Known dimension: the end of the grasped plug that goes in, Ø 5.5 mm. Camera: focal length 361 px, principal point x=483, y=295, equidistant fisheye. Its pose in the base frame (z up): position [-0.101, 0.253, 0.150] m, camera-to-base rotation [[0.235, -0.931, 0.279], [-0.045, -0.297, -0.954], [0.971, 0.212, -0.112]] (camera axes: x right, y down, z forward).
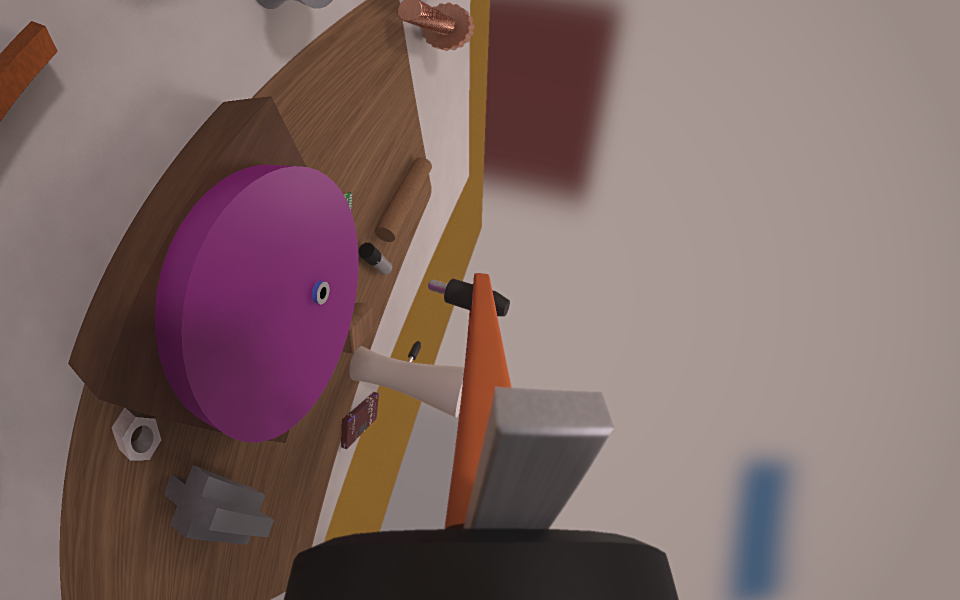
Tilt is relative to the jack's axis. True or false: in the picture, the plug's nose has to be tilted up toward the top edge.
False
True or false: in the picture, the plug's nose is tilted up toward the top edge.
True
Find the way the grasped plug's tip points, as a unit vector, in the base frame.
[0.13, -0.15, -0.98]
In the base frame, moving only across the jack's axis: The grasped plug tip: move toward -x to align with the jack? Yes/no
yes
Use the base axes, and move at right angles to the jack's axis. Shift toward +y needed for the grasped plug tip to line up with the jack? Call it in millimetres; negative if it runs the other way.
17
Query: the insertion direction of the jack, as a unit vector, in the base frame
[0.00, 0.00, -1.00]
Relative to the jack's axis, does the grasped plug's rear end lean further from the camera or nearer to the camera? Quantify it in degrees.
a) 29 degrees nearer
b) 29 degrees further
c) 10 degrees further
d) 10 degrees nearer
d
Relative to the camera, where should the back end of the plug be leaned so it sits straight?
Away from the camera
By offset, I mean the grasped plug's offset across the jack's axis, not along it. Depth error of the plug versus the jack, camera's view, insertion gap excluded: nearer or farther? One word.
farther
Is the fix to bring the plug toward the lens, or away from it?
Toward the lens, 22 mm.
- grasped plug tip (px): x=430, y=284
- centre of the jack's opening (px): x=323, y=293
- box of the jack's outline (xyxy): [319, 286, 326, 299]
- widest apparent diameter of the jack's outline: 13 px
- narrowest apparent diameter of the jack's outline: 6 px
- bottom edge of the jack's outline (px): x=321, y=299
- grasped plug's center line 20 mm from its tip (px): x=467, y=296
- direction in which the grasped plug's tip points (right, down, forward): [-0.92, -0.28, 0.29]
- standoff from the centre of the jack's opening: 44 mm
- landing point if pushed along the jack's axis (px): x=351, y=267
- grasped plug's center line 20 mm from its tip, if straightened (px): x=470, y=293
